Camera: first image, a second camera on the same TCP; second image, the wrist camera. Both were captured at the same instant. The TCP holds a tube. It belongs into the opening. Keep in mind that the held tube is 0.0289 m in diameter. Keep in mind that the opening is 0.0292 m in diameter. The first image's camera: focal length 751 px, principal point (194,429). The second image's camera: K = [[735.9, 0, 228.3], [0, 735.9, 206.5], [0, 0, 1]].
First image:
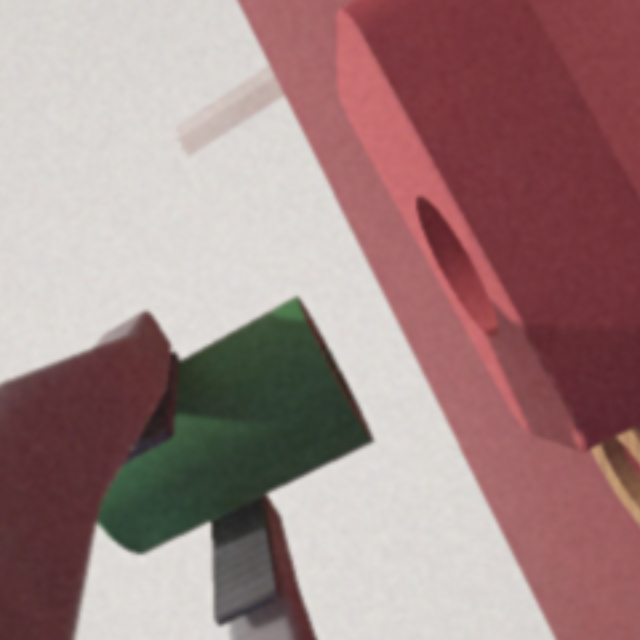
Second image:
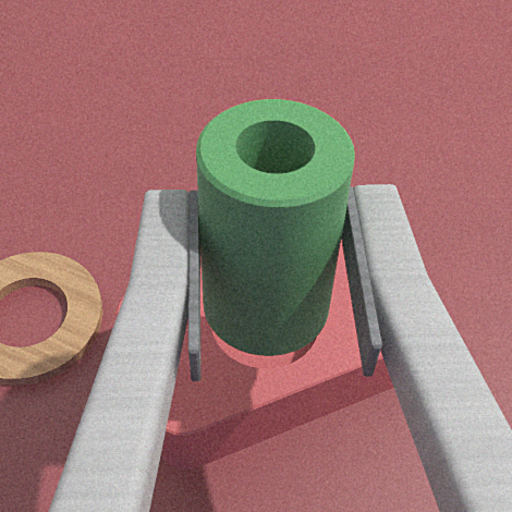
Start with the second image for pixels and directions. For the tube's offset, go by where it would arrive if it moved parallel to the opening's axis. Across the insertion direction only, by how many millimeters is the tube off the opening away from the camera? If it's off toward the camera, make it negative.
-12.0 mm

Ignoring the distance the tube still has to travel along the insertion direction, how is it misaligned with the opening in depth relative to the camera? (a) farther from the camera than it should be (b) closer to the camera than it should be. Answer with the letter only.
b

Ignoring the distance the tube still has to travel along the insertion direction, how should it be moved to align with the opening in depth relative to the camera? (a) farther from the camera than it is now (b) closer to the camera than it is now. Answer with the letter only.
a

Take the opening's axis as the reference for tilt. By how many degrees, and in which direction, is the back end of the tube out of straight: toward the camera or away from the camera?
3.0°, away from the camera
